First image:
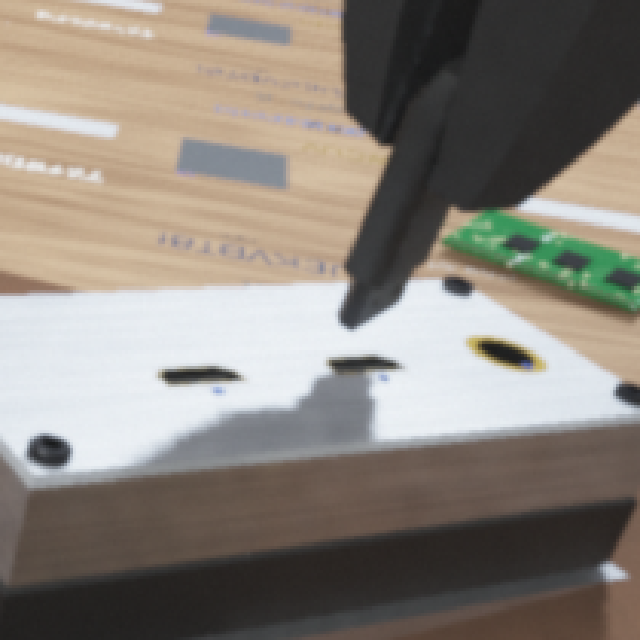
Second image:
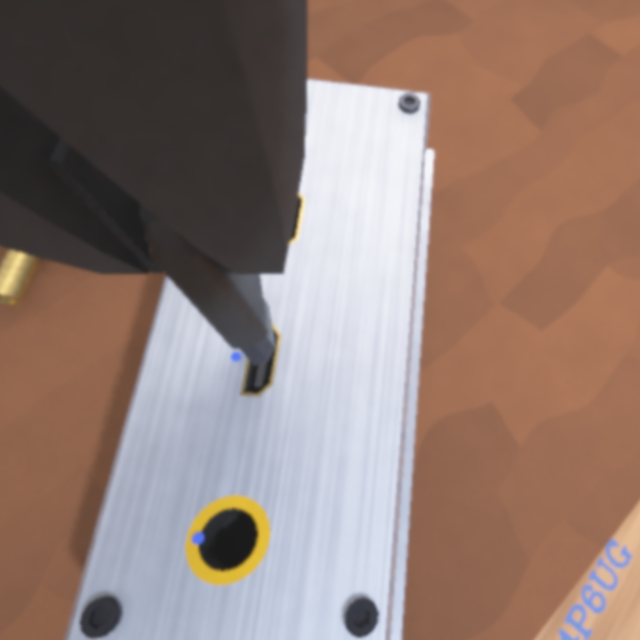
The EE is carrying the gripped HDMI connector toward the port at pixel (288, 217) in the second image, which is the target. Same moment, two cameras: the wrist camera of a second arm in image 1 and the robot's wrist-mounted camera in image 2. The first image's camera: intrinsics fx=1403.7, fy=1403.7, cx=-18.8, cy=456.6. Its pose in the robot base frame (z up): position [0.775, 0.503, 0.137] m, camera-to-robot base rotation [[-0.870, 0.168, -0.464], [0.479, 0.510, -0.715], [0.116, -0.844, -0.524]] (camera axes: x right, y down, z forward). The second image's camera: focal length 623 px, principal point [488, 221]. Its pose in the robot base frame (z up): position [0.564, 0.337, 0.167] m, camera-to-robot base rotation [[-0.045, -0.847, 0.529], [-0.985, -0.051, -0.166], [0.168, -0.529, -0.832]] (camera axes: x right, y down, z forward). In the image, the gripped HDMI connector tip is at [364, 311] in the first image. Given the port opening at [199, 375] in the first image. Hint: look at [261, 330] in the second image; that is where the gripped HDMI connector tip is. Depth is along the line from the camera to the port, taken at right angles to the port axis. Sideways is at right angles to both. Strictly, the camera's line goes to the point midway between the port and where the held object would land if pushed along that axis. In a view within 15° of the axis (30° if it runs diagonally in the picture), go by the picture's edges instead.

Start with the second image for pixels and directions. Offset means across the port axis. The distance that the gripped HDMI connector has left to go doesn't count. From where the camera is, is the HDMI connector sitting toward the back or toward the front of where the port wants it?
front
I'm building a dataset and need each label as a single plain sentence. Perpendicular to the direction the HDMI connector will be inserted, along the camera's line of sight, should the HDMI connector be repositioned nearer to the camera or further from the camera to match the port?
It should be repositioned further from the camera.
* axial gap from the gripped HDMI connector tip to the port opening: 9 mm
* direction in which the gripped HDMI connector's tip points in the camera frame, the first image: [-0.15, 0.71, 0.69]
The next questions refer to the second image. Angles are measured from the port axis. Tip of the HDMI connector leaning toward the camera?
Yes
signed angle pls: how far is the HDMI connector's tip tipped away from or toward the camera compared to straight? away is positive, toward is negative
-12°
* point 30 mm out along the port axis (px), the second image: [271, 143]
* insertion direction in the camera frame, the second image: [-0.17, 0.47, 0.87]
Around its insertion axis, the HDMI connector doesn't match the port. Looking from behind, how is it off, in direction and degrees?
Counter-clockwise by 19°
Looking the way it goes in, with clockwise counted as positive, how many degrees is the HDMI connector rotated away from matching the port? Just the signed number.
-19
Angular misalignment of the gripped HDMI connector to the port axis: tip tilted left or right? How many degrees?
right, 8°
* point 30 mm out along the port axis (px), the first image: [252, 190]
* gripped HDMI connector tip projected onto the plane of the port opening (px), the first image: [346, 362]
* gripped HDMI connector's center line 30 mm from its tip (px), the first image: [434, 150]
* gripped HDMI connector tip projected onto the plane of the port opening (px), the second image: [268, 345]
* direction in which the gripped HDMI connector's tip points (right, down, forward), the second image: [0.04, 0.58, 0.81]
